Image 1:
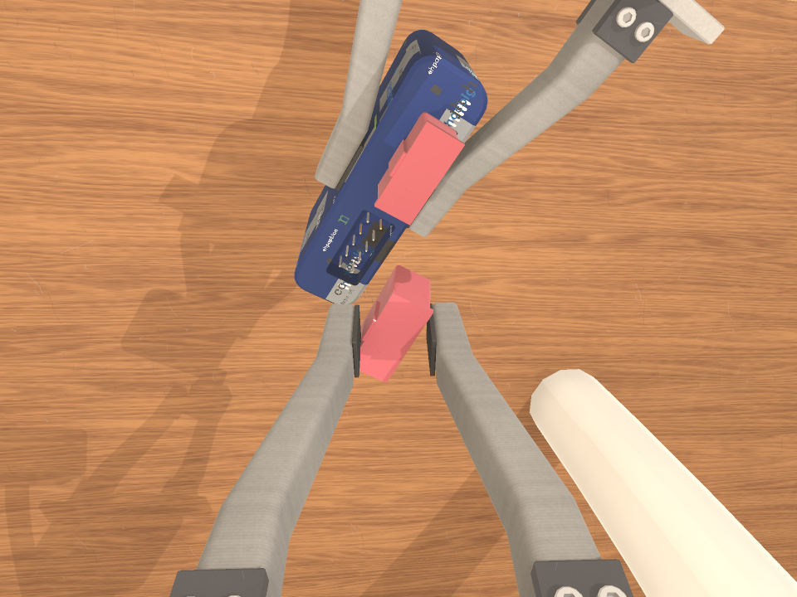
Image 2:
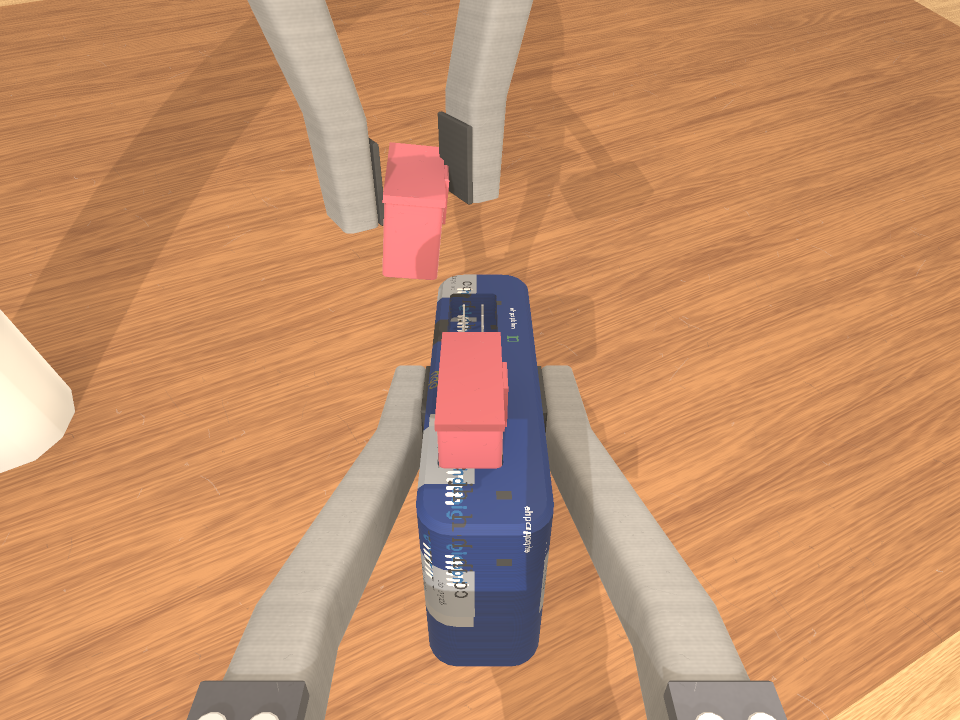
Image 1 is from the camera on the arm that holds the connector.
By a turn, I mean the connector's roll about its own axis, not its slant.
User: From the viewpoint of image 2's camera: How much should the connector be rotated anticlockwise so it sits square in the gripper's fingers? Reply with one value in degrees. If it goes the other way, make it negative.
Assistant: 28
